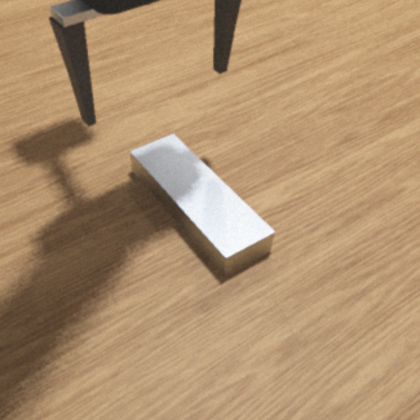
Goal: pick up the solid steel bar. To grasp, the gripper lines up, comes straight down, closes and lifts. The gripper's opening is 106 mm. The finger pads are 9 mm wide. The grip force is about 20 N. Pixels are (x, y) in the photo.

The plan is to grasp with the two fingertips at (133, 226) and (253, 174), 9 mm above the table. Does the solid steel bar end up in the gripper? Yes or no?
Yes
